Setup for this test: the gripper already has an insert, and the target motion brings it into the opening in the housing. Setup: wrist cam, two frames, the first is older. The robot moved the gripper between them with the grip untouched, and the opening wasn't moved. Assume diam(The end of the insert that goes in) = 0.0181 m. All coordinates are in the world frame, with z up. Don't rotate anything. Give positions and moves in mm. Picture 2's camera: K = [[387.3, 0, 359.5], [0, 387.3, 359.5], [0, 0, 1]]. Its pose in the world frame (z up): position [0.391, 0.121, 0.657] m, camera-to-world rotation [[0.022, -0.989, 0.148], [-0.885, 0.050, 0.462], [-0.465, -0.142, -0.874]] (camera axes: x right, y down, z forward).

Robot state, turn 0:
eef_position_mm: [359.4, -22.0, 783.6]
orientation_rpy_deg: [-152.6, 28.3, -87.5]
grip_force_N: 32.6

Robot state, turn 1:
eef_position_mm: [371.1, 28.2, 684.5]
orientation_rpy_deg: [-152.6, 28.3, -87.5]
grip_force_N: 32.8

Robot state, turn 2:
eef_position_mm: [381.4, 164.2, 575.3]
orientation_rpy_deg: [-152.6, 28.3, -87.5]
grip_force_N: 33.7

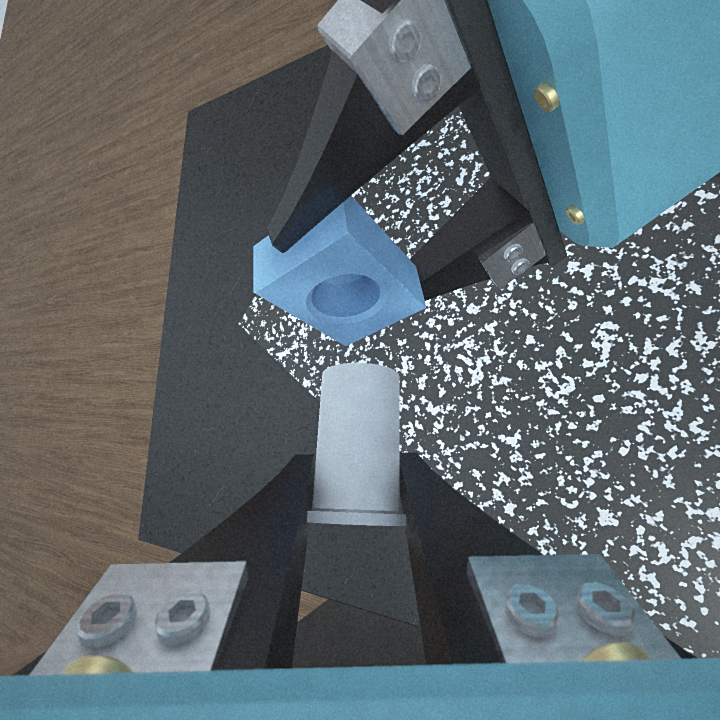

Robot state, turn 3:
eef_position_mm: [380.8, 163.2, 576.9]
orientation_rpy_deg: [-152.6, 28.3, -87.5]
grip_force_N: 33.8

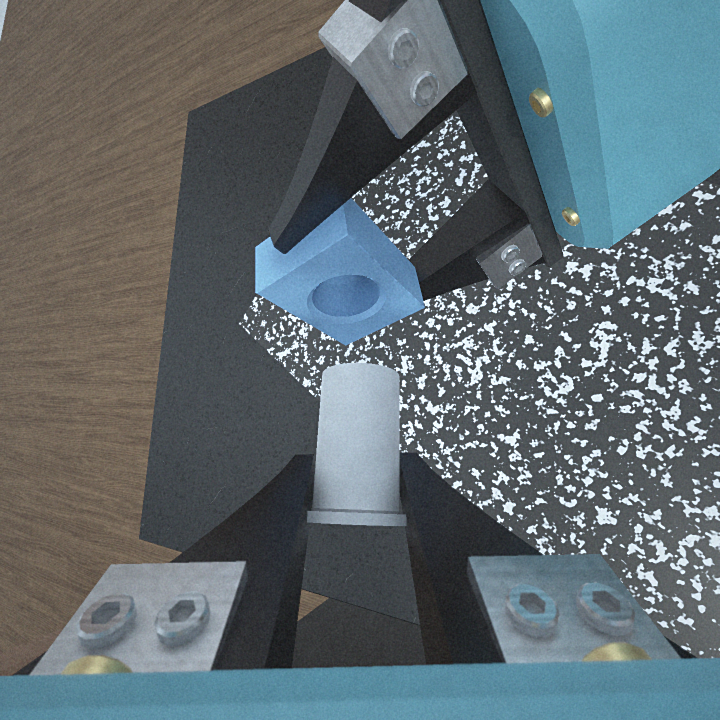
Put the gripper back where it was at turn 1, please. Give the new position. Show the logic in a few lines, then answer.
Now at [380.8, 163.2, 576.9]
Move by [-9.7, -135.0, 107.6]
x: 380.8 - 9.7 = 371.1
y: 163.2 - 135.0 = 28.2
z: 576.9 + 107.6 = 684.5
So: [371.1, 28.2, 684.5]
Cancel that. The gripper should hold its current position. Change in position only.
[0.0, 0.0, 0.0]
